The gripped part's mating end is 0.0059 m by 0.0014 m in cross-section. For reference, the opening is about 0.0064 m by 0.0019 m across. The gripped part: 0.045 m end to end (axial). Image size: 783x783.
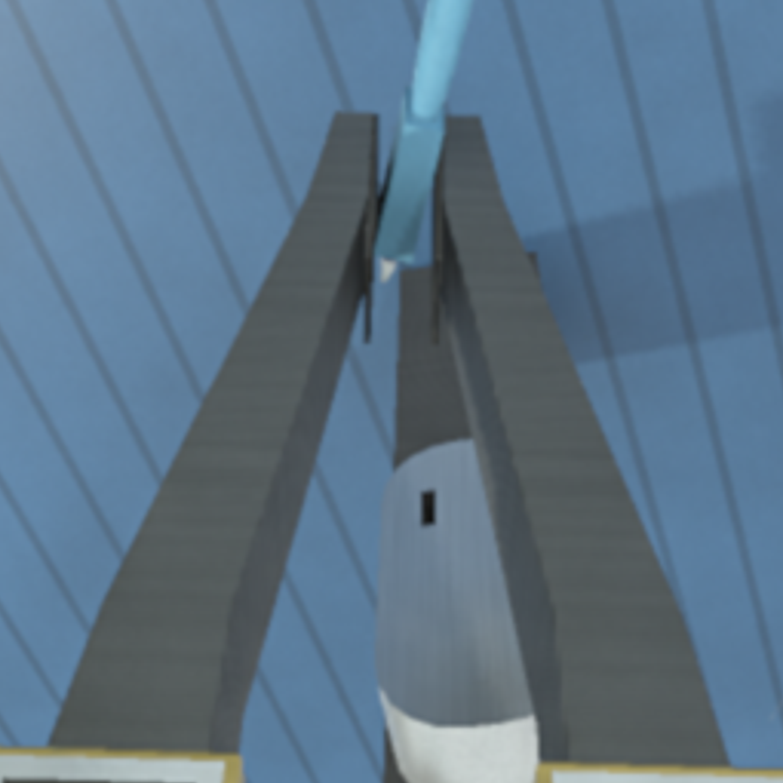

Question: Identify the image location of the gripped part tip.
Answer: (384, 274)

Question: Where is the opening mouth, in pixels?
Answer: (428, 507)

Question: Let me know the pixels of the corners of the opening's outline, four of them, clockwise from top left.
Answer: (421, 491), (436, 489), (436, 524), (420, 526)

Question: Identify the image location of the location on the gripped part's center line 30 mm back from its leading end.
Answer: (439, 43)

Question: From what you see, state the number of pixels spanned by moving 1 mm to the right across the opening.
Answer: 8.1

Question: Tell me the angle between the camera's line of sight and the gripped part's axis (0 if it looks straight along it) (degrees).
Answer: 59 deg

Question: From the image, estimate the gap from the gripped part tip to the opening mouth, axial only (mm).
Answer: 28.2 mm

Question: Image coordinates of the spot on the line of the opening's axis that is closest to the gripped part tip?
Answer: (388, 317)

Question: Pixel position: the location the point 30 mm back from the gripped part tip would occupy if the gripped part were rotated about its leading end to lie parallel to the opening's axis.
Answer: (335, 40)

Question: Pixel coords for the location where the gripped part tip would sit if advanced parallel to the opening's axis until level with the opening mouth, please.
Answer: (422, 458)

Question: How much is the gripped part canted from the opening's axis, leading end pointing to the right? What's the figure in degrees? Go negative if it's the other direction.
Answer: -22

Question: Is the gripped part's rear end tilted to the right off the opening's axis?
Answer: Yes

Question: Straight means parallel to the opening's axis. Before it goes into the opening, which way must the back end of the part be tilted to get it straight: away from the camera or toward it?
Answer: The back end must be tilted 3° away from the camera.

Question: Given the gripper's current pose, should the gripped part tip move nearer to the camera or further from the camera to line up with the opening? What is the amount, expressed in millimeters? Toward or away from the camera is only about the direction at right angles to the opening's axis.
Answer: Nearer, 9.4 mm

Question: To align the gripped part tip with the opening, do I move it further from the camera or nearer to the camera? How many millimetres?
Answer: Nearer, 9.4 mm

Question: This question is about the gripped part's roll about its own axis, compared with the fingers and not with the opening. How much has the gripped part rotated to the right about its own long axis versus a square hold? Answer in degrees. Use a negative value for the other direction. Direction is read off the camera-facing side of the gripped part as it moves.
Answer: 0
